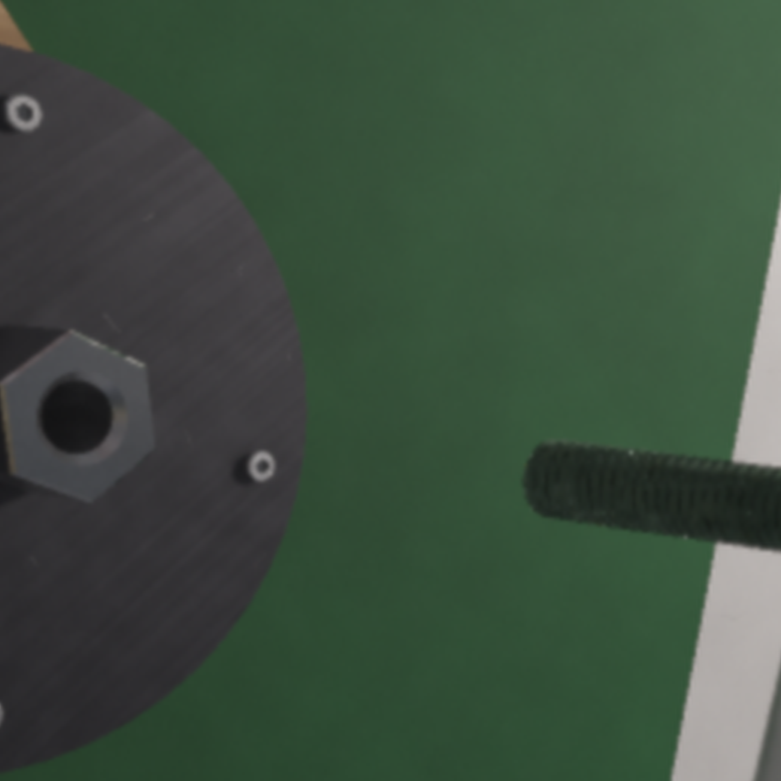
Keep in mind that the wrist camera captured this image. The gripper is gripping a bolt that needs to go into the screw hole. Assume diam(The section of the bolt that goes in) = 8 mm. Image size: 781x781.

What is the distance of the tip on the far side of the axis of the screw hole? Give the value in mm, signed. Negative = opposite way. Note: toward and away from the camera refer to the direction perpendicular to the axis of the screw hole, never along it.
1.4
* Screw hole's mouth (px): (83, 418)
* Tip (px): (549, 477)
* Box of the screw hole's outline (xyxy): [46, 380, 118, 455]
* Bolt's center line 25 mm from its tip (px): (756, 506)
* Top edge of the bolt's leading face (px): (554, 439)
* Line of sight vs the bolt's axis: 47.4°
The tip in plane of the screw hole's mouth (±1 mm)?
No
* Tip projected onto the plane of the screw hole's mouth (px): (94, 418)
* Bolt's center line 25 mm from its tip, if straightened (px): (755, 505)
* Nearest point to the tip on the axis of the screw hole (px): (539, 478)
